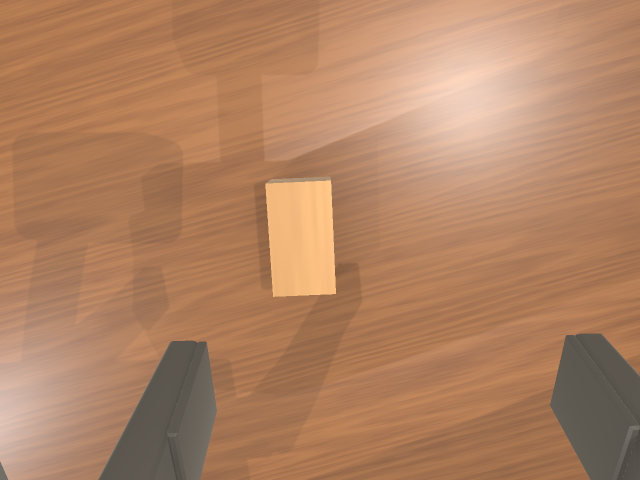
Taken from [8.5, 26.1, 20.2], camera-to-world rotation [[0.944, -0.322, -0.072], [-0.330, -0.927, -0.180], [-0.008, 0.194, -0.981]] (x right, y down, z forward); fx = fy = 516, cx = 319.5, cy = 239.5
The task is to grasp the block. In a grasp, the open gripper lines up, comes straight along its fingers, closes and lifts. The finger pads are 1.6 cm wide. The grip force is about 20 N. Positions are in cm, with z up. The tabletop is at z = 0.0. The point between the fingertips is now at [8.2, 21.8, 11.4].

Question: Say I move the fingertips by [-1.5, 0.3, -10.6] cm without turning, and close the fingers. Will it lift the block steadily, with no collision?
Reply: Yes.
